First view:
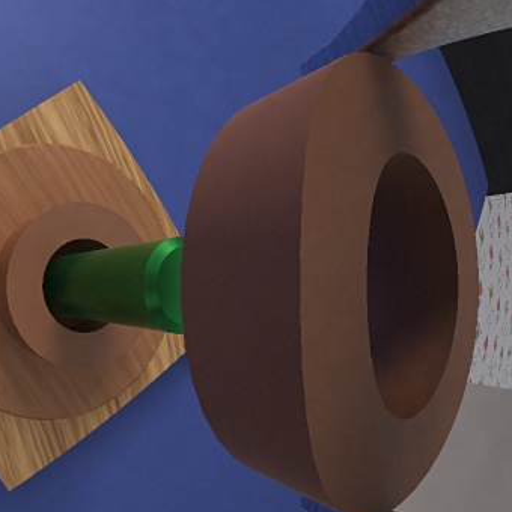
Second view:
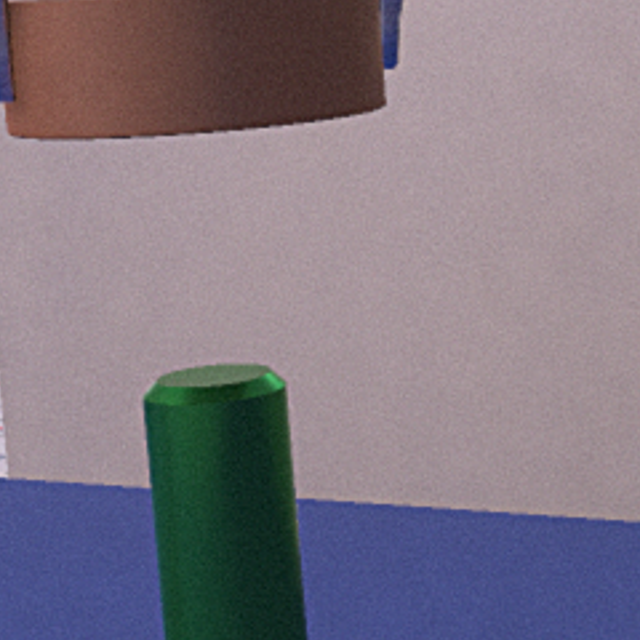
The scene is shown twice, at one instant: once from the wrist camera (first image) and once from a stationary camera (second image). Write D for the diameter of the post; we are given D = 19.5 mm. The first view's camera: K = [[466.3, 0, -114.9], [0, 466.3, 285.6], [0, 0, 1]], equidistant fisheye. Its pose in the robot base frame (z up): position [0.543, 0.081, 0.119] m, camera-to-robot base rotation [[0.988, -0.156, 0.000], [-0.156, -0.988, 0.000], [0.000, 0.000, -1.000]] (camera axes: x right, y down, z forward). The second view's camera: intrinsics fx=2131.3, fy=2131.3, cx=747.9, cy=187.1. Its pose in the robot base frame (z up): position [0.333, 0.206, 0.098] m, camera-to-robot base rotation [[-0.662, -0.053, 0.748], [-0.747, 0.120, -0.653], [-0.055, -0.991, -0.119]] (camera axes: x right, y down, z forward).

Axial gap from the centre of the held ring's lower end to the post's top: 35.8 mm
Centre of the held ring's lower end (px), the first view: (315, 286)
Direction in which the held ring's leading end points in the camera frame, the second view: [0.06, 0.99, 0.12]
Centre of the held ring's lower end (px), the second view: (200, 118)
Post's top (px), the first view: (187, 285)
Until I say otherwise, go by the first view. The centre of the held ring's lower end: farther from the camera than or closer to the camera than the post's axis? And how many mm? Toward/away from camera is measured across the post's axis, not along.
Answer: Closer, 3.4 mm
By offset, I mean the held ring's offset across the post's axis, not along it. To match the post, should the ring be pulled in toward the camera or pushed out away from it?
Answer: Pushed out
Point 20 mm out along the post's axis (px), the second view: (201, 232)
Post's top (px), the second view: (213, 375)
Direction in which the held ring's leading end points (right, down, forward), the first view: [0.00, 0.00, 1.00]
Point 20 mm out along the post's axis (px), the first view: (256, 285)
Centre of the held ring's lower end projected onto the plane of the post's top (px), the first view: (174, 286)
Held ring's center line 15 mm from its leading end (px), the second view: (190, 7)
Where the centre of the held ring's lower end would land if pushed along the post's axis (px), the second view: (223, 378)
